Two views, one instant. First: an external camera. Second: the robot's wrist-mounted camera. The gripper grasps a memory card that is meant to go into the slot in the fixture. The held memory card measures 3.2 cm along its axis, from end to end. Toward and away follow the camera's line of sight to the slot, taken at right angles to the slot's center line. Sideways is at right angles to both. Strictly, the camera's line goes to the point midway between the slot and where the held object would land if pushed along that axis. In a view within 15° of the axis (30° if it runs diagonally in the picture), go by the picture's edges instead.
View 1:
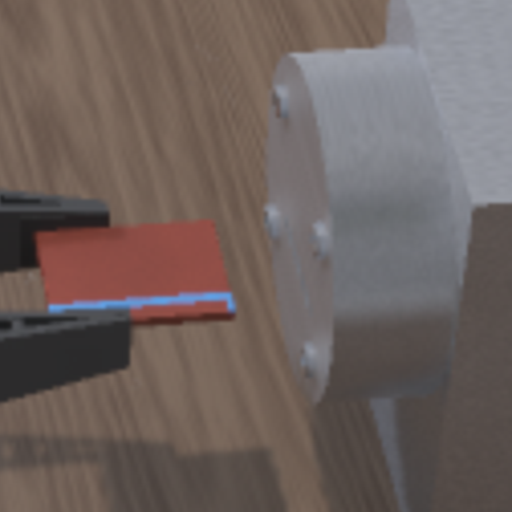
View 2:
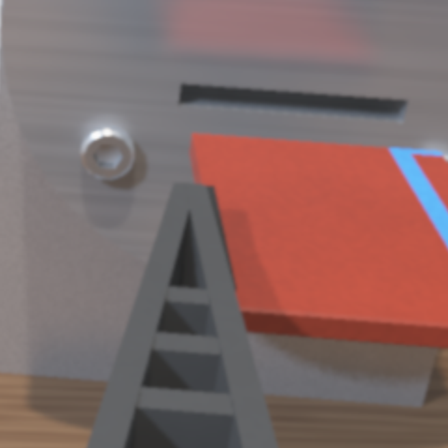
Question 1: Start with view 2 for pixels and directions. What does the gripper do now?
It's lined up and straight, so guide it straight in.
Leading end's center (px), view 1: [224, 268]
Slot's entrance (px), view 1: [297, 263]
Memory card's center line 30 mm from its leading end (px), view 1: [54, 281]
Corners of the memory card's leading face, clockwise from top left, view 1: [213, 219], [236, 311], [235, 319], [212, 227]
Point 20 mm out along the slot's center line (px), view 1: [186, 272]
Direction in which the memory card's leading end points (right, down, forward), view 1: [0.98, -0.09, 0.19]
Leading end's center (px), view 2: [313, 151]
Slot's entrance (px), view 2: [292, 103]
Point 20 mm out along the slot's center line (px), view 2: [327, 182]
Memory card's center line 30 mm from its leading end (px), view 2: [387, 318]
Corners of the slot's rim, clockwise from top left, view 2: [180, 83], [408, 100], [403, 122], [177, 106]
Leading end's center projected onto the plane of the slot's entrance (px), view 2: [291, 102]
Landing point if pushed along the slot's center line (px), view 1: [297, 263]

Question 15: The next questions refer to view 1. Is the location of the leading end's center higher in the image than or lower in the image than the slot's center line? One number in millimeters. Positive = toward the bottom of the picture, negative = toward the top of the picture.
-0.1
